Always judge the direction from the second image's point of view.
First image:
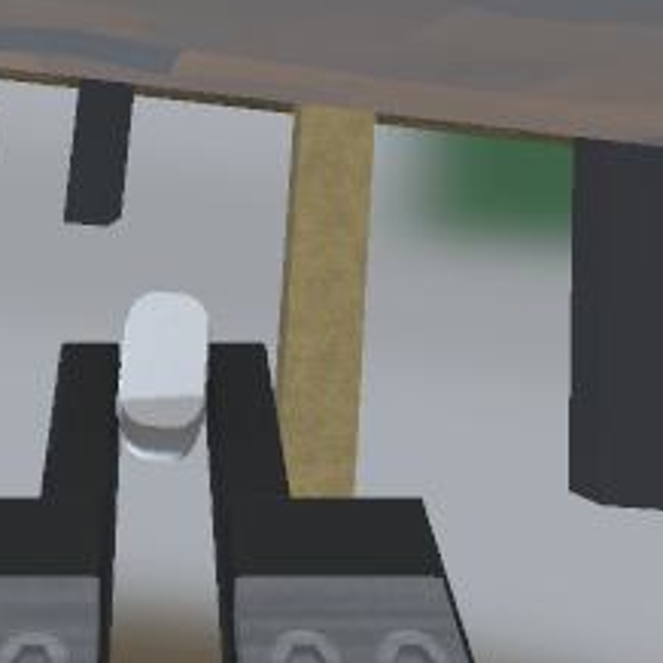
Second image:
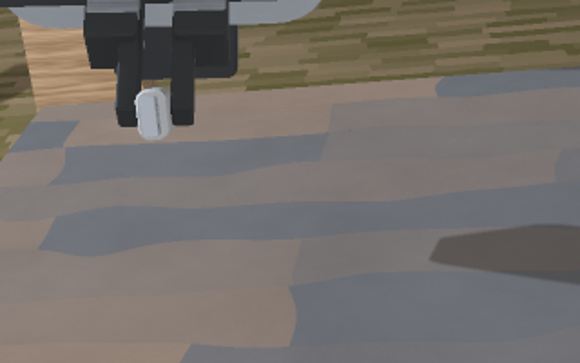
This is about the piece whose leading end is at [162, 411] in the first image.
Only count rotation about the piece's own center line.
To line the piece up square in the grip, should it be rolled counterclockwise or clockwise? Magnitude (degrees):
Clockwise, 6°

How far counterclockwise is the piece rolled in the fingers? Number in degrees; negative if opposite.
6
